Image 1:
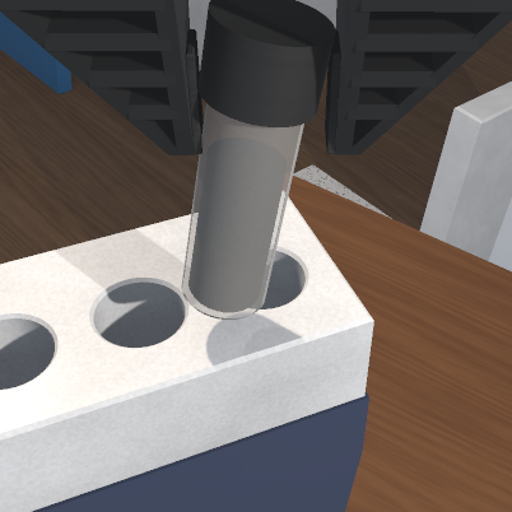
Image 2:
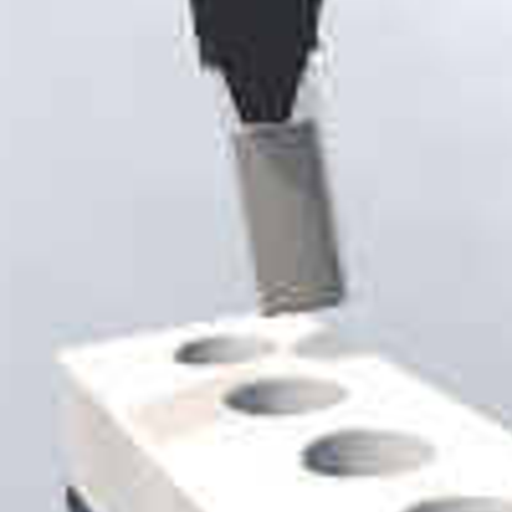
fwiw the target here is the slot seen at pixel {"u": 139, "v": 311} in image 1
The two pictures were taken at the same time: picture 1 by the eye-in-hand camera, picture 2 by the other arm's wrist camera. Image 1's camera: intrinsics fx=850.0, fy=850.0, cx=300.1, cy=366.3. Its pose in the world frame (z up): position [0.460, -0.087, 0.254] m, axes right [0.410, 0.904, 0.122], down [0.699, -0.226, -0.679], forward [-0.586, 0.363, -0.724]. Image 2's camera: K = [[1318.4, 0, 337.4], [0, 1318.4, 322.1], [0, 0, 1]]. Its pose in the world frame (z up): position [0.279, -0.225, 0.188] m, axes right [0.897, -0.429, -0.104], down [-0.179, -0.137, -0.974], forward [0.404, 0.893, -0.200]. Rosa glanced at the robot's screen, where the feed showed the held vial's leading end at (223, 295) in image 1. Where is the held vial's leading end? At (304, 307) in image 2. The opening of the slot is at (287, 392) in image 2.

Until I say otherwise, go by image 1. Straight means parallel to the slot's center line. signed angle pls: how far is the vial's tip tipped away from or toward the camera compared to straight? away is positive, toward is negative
-4°
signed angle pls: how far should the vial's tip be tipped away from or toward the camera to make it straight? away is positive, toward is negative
+4°
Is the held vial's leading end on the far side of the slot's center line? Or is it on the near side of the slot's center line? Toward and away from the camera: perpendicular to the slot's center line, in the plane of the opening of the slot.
Near side
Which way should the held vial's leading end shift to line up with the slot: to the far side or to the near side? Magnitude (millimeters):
6 mm to the far side
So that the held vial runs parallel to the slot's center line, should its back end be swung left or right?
Left
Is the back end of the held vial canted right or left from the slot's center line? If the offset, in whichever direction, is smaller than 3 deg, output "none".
Right
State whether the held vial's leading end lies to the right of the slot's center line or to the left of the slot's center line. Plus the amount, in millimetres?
15 mm right
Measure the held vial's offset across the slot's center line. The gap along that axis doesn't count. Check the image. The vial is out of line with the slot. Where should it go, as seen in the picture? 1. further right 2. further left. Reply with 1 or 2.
2
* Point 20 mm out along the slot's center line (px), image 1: (124, 229)
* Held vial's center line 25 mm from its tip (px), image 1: (244, 174)
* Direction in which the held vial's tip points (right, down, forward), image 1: [-0.20, 0.71, 0.67]
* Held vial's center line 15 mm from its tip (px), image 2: (288, 211)
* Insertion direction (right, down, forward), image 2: [0.06, 0.95, 0.30]
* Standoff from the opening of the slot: 8 mm
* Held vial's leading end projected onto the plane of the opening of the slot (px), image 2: (308, 355)
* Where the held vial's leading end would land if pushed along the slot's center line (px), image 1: (225, 324)
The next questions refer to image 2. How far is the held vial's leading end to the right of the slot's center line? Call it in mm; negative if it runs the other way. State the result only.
3
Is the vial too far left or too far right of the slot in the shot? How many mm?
Right, 3 mm
